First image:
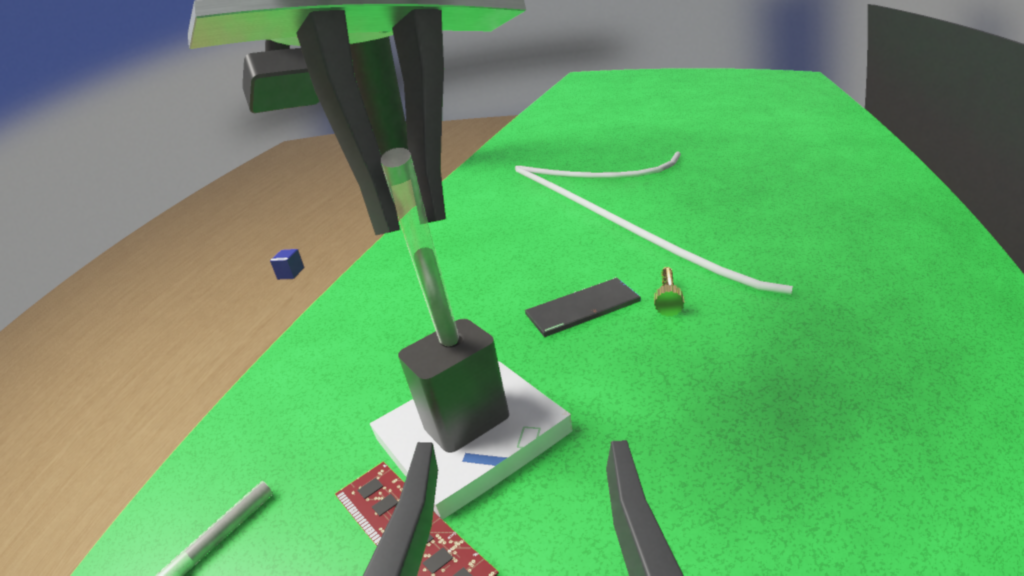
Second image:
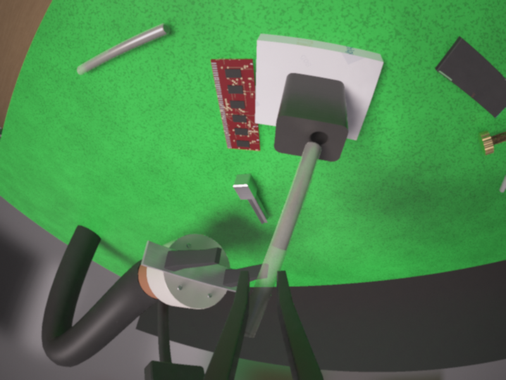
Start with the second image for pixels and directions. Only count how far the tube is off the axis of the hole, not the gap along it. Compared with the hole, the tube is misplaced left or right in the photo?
Left

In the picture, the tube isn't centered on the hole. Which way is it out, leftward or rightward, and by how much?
Leftward, 3 mm

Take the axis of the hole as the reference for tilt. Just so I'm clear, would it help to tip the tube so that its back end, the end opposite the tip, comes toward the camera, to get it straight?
Yes

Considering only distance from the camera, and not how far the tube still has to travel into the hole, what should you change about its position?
Move it closer to the camera

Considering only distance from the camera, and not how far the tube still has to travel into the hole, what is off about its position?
It is too far from the camera

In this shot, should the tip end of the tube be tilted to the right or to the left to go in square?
It should be tilted to the left.

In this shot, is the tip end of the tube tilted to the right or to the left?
It's tilted to the right.

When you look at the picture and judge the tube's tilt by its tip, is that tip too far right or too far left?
The tip is too far right.
